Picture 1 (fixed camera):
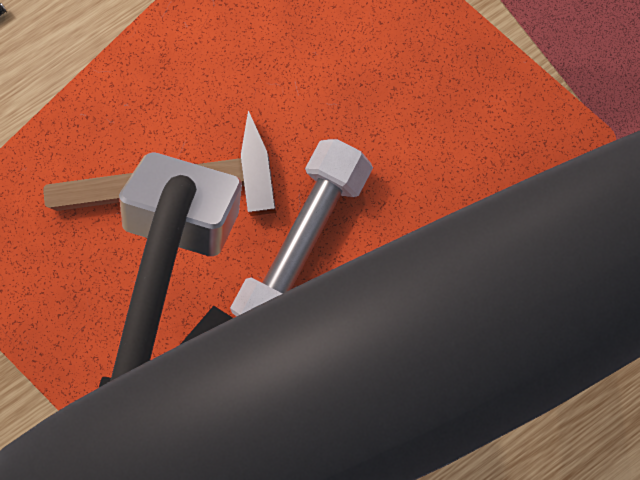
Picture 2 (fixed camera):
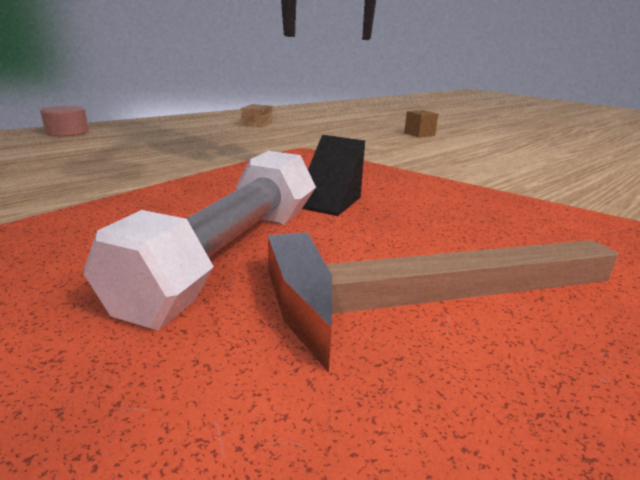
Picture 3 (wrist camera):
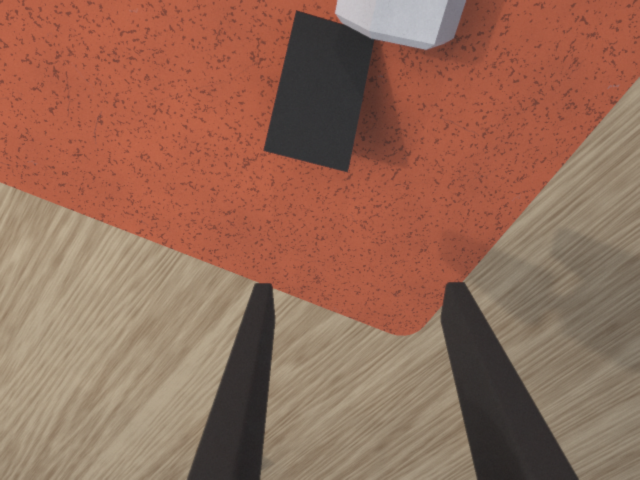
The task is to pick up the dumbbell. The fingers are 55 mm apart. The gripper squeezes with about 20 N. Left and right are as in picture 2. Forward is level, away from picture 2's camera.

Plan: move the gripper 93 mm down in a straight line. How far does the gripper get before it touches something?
All the way
